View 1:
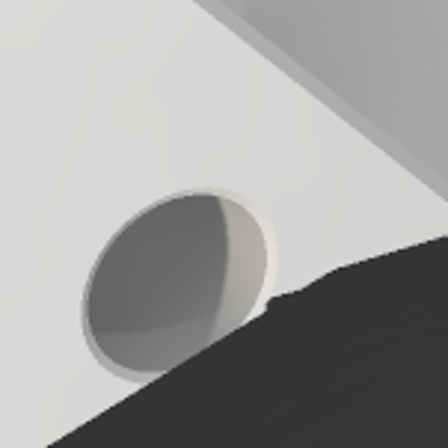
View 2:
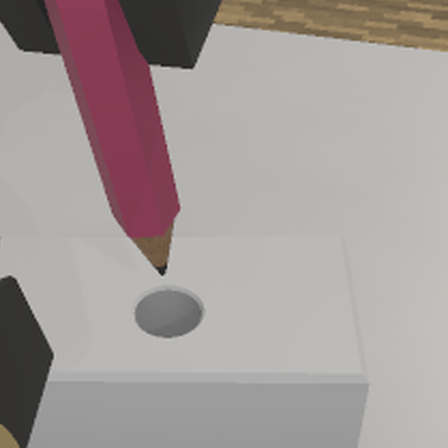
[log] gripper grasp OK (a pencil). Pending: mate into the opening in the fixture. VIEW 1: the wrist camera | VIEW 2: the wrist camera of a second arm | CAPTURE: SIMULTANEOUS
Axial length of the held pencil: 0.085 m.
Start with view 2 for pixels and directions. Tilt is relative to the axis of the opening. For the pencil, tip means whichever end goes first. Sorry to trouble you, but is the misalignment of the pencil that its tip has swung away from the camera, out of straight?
Yes

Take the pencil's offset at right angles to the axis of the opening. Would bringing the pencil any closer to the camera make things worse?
Yes

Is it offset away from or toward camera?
Toward

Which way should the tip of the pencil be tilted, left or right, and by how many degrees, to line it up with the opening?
Left, 7 degrees

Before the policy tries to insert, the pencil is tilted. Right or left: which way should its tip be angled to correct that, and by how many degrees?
Left, 7 degrees

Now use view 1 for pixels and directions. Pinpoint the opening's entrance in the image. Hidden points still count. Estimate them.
(183, 284)

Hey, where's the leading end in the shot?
(272, 305)

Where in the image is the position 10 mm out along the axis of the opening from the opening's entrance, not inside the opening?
(250, 333)

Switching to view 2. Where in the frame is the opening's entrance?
(167, 311)

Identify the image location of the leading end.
(162, 272)

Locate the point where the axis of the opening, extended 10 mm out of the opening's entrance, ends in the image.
(166, 259)

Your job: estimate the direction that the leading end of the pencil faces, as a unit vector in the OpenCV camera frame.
[0.17, 0.51, 0.84]

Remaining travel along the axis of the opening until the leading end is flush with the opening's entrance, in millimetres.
9.1 mm

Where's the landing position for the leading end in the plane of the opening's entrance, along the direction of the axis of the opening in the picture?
(163, 318)

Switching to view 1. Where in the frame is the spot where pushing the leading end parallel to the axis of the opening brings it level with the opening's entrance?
(211, 263)
